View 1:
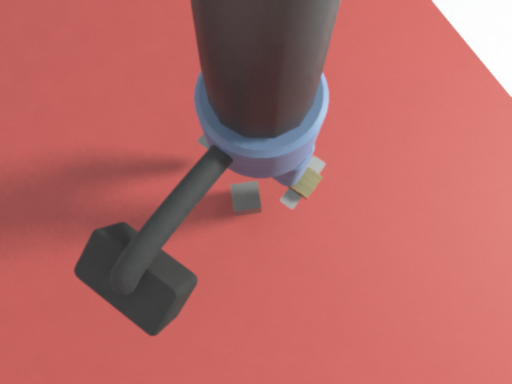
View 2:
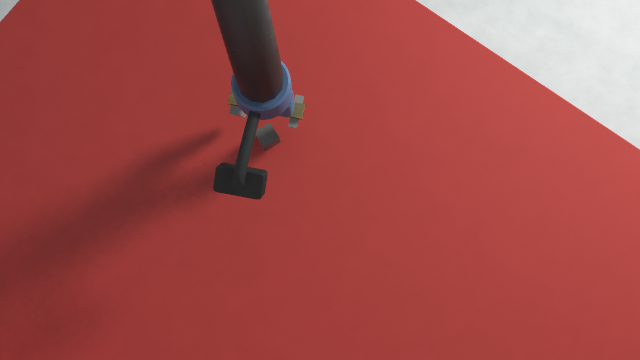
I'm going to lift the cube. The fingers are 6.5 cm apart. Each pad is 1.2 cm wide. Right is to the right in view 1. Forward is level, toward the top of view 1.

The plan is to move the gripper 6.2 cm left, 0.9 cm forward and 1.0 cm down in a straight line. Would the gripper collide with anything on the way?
Yes.
